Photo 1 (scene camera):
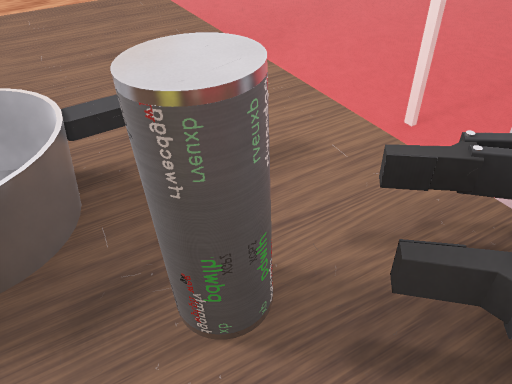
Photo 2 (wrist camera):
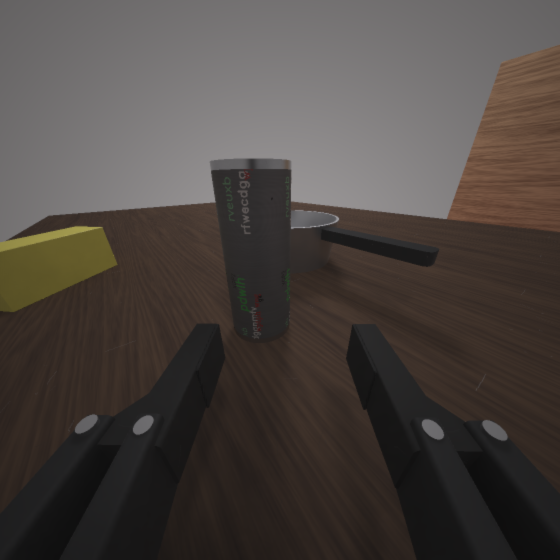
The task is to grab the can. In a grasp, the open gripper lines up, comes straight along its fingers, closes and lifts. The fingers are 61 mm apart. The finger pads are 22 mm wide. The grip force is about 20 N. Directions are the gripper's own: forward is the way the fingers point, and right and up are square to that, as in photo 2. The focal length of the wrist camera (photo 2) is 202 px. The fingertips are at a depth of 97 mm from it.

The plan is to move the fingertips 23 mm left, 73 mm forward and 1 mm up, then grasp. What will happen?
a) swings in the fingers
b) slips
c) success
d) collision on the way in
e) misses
c
